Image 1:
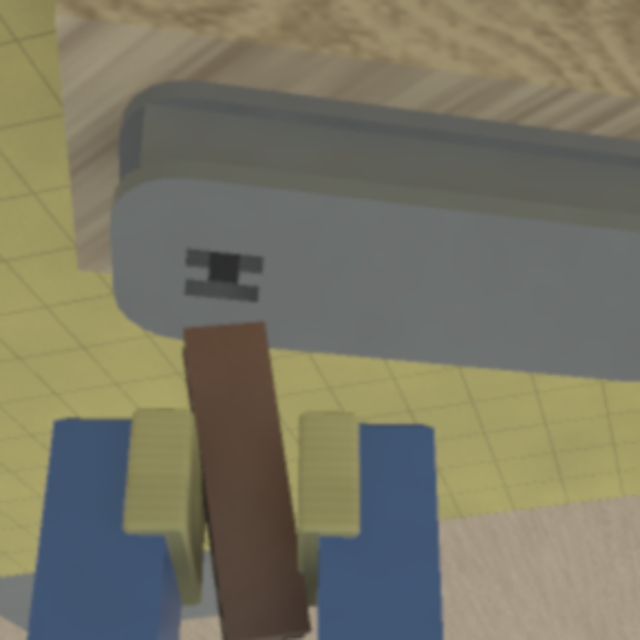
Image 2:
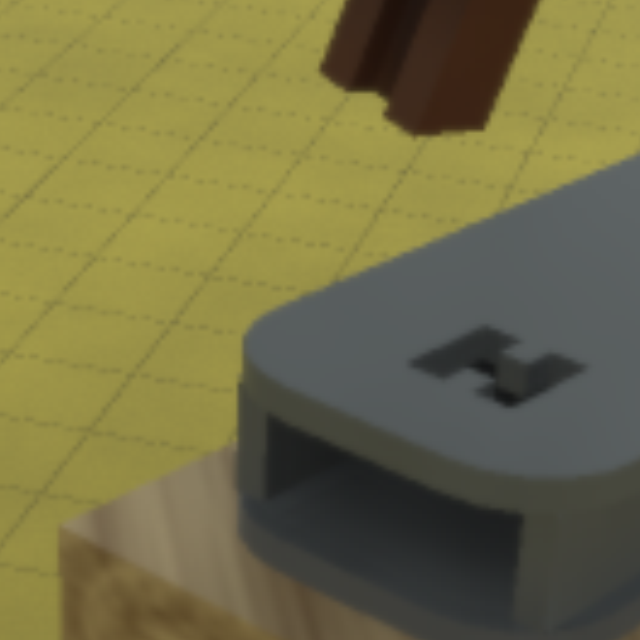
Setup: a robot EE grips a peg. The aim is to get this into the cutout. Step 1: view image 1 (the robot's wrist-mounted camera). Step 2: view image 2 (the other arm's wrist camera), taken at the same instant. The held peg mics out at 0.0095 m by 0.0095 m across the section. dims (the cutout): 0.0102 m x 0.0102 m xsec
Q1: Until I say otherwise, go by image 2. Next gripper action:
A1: Tilt the peg's back end 17° left, pivoting on its tip. Move the peg 9.0 mm right and 6.5 mm closer to the camera. Then slide it straight in.
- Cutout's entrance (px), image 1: (223, 276)
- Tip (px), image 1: (222, 338)
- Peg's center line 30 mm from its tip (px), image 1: (258, 583)
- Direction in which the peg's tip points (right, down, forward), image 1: [-0.16, -0.98, 0.15]
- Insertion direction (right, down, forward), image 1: [-0.02, -0.91, 0.41]
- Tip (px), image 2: (402, 101)
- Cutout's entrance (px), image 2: (497, 365)
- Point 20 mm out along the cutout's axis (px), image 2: (525, 109)
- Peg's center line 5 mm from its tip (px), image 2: (427, 39)
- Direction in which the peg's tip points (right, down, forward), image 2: [-0.37, 0.76, 0.53]
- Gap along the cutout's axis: 17.5 mm
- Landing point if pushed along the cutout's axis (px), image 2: (385, 319)
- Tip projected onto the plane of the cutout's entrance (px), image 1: (228, 222)
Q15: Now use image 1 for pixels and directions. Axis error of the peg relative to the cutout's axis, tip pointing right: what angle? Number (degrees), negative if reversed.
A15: -11
